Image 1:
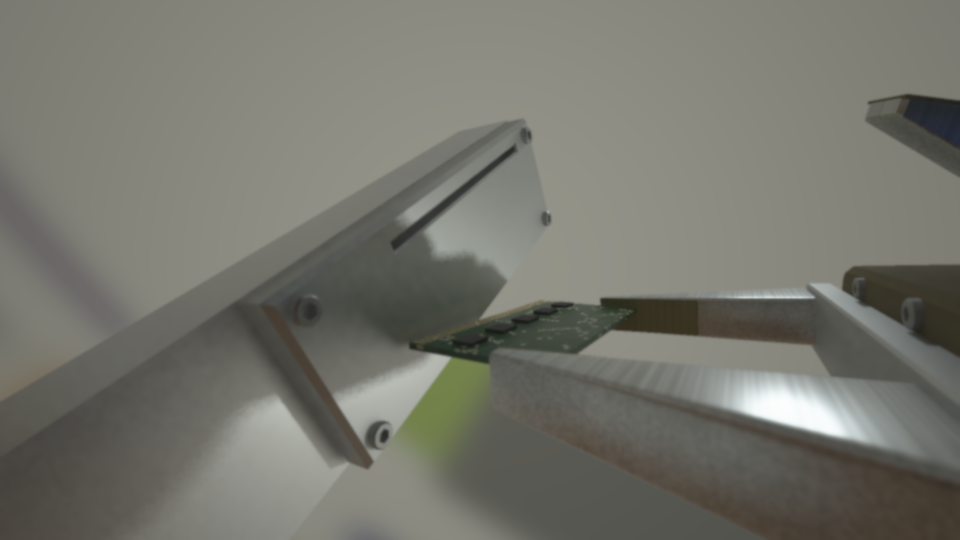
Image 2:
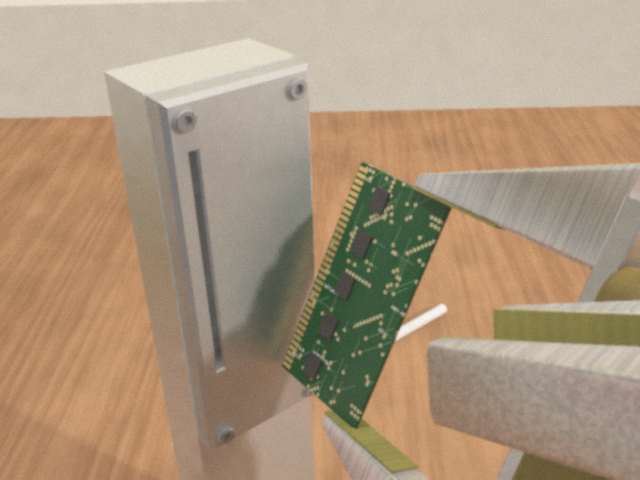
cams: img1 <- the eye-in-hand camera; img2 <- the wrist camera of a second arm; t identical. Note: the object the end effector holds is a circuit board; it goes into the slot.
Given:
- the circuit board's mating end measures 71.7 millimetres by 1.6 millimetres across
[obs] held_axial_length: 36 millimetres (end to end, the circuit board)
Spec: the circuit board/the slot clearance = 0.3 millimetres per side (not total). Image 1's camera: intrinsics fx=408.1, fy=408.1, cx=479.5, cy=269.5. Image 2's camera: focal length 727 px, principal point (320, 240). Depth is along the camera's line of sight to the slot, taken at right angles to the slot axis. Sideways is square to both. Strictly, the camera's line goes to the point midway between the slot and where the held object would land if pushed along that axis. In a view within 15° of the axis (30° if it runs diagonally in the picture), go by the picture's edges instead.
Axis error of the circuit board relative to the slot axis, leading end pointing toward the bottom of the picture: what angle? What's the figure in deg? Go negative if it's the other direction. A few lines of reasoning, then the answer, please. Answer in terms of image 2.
Leading end at (321, 267)
30 mm back along its center line: (387, 312)
If it were straight, that would be at (385, 310)
The difference has a component of 0.4 px toward the bottom of the picture
At about 3.46 px/mm, that's 0.4 / 3.46 = 0.1 mm
Its back end leans asin(0.1 / 30) = 0° that way
=> 0
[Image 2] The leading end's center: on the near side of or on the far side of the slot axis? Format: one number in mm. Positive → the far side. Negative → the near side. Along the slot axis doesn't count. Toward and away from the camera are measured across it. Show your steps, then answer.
Image 2: leading end at (321, 267), slot at (208, 270)
Image 1: leading end at (489, 319), slot at (468, 187)
Let g be the gap along the axis, d the offset away from image 2's camera, and s the offset downward in image 2
s ≈ -20.7 mm
In image 2 it looks 26.4 mm out along the axis: 0.66 g + 0.75 d + 0.06 s = 26.4
In image 1 it looks 0.9 mm out along the axis: 0.83 g - 0.3 d - 0.47 s = 0.9
Solving: g = 2.0 mm, d = 35.1 mm
=> +35.1
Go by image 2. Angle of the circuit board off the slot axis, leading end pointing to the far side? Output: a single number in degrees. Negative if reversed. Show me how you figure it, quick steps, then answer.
If it were straight, the circuit board would be seen about 48° from end-on
It's seen about 50° from end-on
Its back end leans 50 - 48 = 2° to the far side, so its leading end points to the near side
=> -2
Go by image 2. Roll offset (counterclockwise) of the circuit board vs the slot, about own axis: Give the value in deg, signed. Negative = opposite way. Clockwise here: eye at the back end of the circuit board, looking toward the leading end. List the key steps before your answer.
Across its leading end, its midline runs from (284, 361) to (361, 165)
Matched to the slot, that would run from (322, 350) to (320, 169)
So it's rolled about 28° clockwise
=> -28
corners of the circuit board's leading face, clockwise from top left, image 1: (412, 341), (537, 300), (537, 305), (412, 347)
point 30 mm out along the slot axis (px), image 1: (564, 173)
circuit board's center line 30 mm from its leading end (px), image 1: (582, 330)
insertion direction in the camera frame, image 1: [-0.84, 0.00, 0.54]
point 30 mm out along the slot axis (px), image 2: (269, 320)
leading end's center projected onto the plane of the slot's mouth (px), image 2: (317, 264)
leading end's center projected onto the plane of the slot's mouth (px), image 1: (483, 318)
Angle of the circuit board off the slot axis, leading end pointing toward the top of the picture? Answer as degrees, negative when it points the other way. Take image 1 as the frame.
+2
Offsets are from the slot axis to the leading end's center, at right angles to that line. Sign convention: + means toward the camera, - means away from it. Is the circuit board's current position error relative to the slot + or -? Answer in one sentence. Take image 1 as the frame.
The error is -.
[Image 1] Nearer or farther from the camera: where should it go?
nearer
